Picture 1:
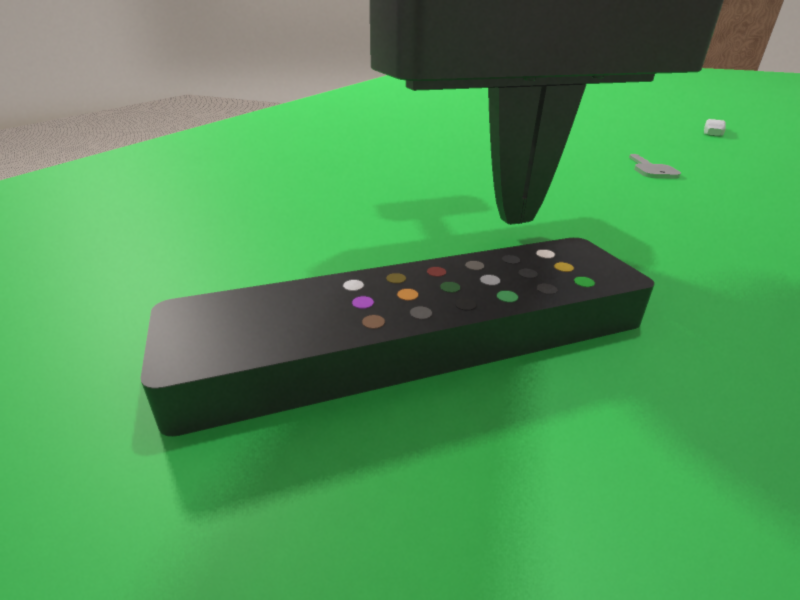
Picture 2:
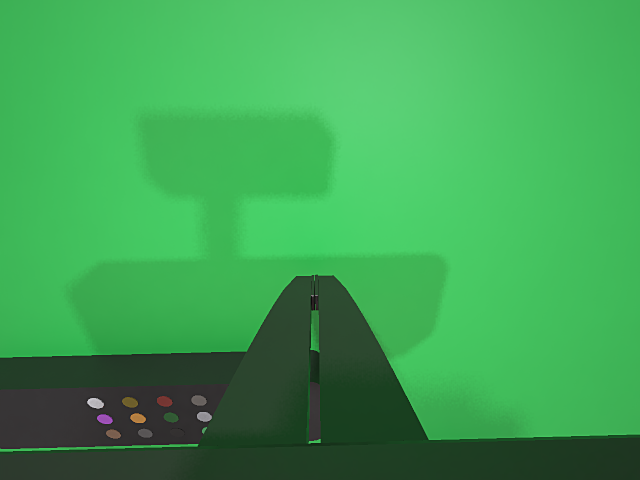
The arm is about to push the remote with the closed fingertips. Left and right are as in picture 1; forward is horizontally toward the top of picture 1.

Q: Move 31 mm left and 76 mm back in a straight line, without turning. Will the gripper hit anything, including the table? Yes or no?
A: Yes
